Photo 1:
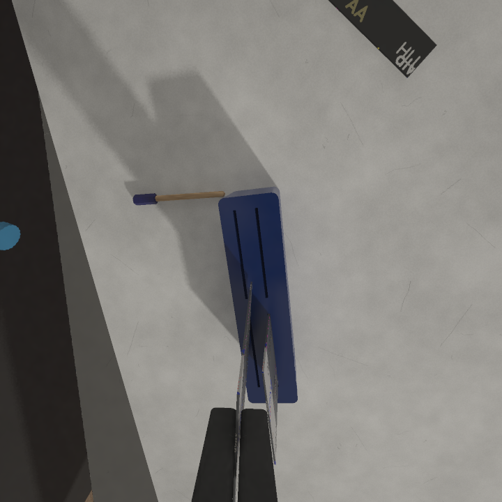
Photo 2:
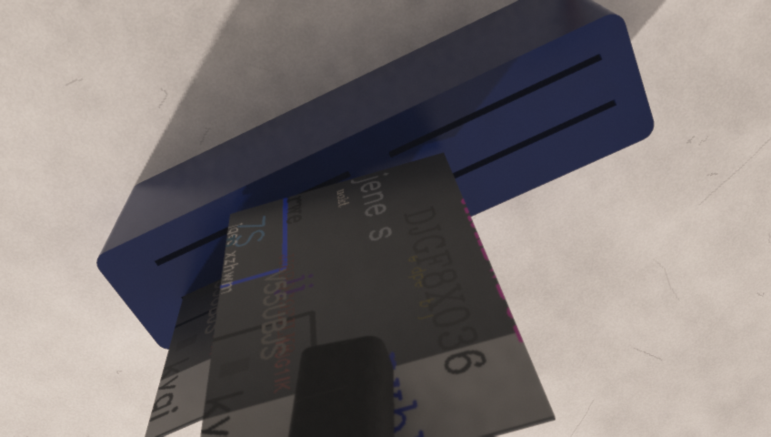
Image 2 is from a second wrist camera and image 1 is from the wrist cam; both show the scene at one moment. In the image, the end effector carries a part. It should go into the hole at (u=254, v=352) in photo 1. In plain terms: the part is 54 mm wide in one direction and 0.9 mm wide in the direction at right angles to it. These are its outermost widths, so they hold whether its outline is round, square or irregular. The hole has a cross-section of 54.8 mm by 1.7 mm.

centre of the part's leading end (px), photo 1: (249, 322)
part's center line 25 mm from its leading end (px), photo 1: (246, 347)
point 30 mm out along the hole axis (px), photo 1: (248, 387)
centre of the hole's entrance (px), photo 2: (251, 219)
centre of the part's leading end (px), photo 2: (336, 184)
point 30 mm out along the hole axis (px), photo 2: (241, 284)
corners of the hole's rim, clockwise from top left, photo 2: (156, 260), (345, 171), (348, 177), (160, 265)
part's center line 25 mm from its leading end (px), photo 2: (343, 239)
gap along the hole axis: 2.3 mm
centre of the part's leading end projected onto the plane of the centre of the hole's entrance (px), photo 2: (336, 180)
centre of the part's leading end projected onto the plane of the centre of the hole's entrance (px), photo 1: (249, 320)
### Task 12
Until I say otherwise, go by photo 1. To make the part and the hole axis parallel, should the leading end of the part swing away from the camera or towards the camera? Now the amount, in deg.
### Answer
1 degree towards
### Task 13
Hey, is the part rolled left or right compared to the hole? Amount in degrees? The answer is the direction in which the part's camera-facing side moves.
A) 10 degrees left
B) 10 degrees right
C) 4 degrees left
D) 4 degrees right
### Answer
B
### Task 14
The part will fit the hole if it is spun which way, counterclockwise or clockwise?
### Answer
counterclockwise
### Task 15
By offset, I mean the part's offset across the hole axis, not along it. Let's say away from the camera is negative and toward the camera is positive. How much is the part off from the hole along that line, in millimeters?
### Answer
+22.8 mm
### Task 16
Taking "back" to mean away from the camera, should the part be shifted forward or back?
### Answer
back
